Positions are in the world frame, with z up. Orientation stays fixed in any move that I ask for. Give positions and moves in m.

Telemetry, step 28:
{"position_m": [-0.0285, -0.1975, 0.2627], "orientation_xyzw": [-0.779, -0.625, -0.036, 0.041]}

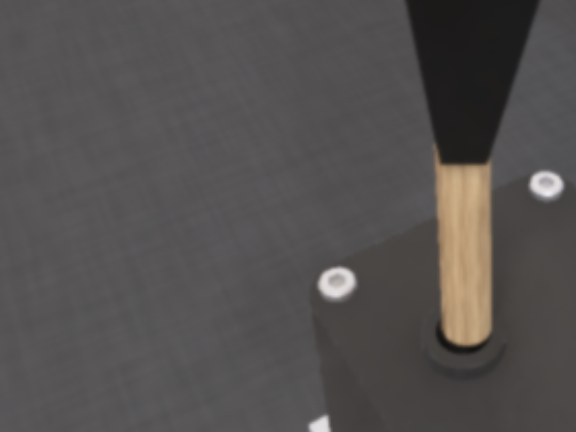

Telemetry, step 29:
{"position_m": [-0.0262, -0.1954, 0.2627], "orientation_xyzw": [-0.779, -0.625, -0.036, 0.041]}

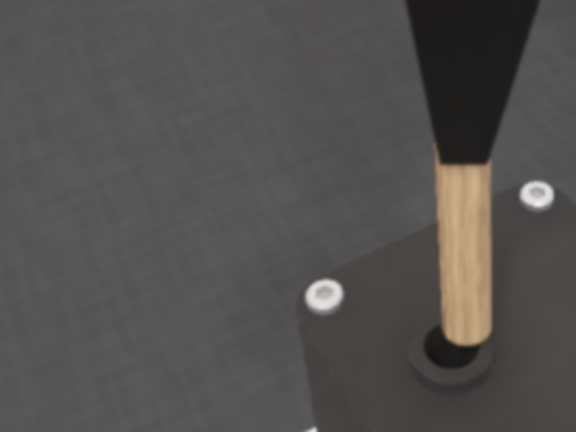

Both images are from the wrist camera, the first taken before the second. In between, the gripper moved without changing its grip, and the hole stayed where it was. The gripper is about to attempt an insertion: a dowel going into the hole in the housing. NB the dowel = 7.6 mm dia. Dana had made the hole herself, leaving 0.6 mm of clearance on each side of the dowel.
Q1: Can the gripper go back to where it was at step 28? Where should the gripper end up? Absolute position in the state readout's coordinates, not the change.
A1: [-0.0285, -0.1975, 0.2627]
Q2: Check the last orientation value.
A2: [-0.779, -0.625, -0.036, 0.041]
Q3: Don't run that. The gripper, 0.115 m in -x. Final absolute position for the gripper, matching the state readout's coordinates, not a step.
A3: [-0.1412, -0.1954, 0.2627]
